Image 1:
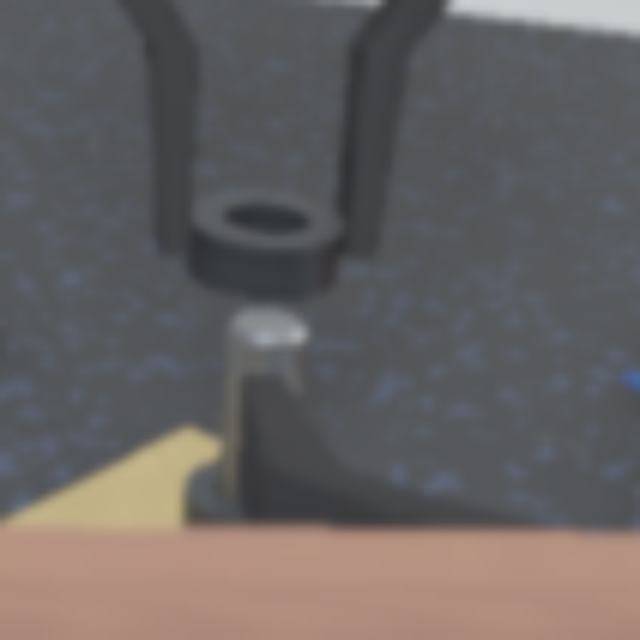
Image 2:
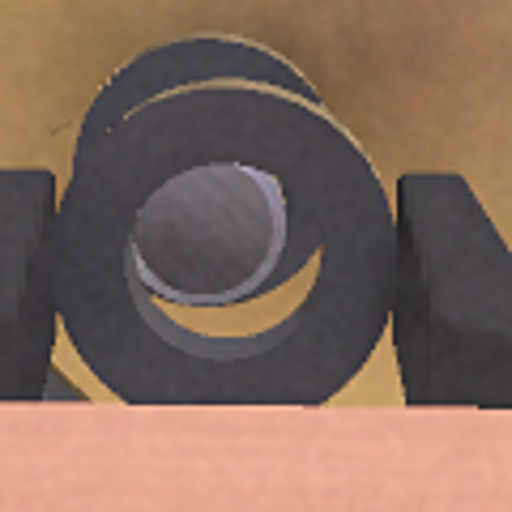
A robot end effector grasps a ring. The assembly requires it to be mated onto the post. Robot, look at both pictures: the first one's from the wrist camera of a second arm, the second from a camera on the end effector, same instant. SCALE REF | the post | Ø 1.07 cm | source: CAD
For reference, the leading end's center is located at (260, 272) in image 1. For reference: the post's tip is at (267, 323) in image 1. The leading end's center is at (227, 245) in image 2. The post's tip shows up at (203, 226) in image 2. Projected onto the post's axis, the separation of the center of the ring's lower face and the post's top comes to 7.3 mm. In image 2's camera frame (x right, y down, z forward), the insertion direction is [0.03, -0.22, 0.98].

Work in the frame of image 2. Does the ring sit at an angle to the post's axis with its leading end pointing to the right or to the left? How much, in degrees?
Right, 2°
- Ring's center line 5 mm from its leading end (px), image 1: (264, 237)
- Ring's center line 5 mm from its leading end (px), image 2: (225, 256)
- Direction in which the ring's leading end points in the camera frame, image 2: [0.05, -0.19, 0.98]
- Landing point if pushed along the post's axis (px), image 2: (227, 227)
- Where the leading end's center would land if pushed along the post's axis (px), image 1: (256, 322)
